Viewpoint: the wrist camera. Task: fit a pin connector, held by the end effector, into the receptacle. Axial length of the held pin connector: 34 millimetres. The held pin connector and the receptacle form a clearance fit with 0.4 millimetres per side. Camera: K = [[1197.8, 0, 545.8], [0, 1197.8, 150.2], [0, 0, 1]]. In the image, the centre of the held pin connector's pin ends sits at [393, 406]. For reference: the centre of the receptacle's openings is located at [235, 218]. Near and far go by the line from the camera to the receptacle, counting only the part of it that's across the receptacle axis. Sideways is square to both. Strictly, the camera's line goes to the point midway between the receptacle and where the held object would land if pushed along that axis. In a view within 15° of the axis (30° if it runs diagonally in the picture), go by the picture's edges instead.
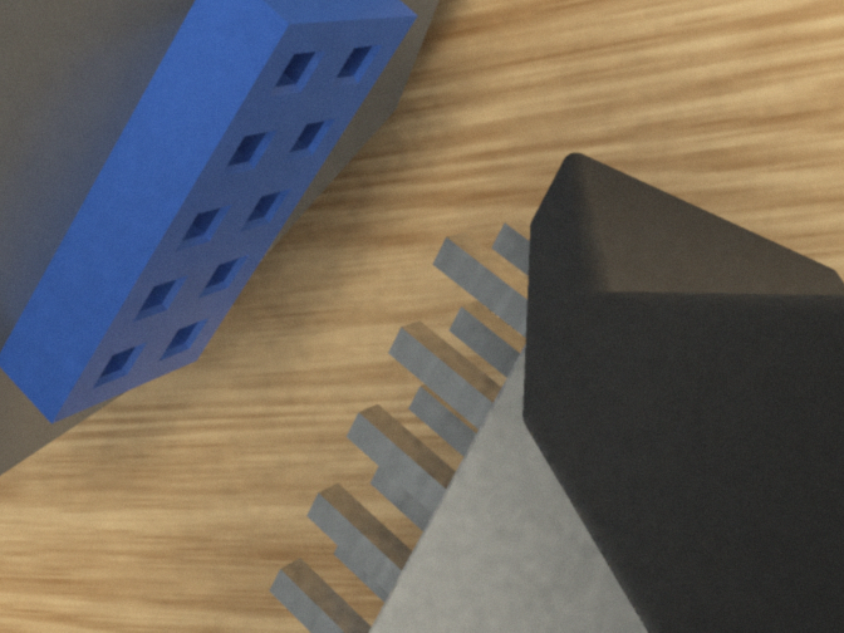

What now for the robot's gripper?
Tilt the pin connector's tail end 3.7 degrees down in the image and 9.7 degrees away from the camera, pivoting on its leading end. Shift the pin connector 1.8 mm up in the image. Then slide it straight in.

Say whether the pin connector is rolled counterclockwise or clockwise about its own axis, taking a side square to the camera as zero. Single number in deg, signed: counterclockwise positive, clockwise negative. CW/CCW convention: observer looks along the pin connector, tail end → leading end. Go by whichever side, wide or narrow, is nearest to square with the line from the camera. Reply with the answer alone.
34.8

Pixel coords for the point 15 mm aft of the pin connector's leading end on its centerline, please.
[536, 530]

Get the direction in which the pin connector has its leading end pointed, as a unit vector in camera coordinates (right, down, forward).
[-0.76, -0.53, 0.38]

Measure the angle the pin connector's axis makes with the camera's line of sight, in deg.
69.6

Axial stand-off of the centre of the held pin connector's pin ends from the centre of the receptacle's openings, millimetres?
20.7 mm

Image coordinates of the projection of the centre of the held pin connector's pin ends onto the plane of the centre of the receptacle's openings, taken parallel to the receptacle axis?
[219, 233]

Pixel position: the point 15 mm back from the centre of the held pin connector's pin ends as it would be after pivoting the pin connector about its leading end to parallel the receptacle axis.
[531, 543]
